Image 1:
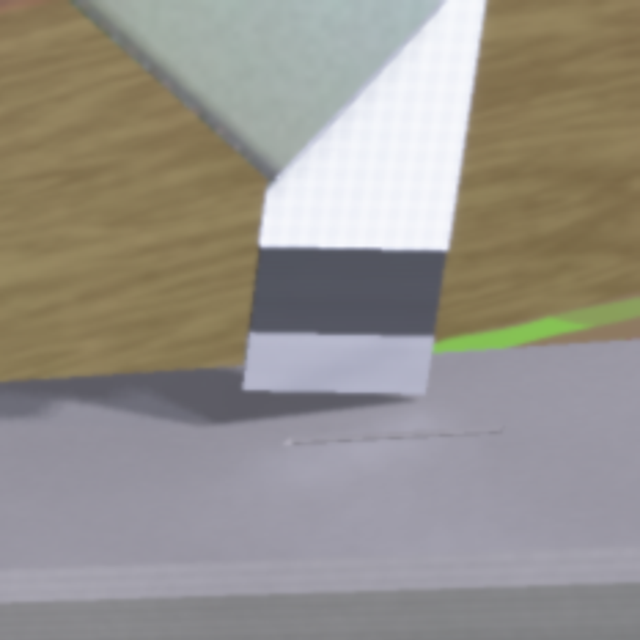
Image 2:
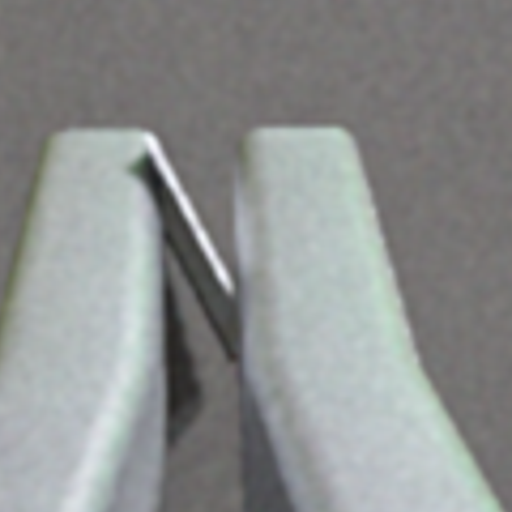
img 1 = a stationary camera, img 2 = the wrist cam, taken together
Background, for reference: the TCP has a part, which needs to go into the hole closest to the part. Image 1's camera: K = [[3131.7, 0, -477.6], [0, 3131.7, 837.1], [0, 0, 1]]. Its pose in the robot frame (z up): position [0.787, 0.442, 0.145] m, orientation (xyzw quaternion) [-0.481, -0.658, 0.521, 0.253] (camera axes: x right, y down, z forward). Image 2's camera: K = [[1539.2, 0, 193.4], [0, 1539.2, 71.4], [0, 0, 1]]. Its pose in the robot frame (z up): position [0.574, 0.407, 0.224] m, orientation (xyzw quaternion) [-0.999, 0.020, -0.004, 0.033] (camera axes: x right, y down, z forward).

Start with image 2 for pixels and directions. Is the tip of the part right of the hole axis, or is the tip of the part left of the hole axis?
Left
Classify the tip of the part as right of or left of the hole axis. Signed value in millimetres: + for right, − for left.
-5.9
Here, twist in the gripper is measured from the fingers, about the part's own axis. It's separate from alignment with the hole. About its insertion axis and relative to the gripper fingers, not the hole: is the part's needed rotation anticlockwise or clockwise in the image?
clockwise
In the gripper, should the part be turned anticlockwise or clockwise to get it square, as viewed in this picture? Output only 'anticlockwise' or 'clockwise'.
clockwise
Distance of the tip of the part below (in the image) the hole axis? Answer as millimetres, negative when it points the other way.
5.1
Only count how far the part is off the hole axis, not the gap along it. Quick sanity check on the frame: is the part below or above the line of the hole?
Below
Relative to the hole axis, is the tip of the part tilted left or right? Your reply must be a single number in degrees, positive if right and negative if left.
1
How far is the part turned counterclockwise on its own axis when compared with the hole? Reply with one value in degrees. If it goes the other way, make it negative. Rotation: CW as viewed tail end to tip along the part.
27
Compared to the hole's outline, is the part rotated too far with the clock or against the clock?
against
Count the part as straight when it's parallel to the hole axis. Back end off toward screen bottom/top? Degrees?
Toward screen top, 12°
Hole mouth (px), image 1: [392, 435]
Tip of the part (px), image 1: [333, 391]
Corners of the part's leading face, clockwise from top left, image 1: [242, 388], [422, 392], [424, 393], [244, 390]
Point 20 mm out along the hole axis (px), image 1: [368, 133]
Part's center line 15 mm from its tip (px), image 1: [363, 172]
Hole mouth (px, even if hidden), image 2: [265, 236]
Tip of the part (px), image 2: [197, 298]
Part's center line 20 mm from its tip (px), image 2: [195, 261]
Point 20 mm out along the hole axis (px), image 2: [280, 247]
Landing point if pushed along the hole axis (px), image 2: [196, 296]
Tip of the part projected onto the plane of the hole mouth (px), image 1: [335, 416]
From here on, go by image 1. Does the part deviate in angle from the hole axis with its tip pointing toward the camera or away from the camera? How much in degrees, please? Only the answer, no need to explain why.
2° away
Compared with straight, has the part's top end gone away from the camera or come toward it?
Toward
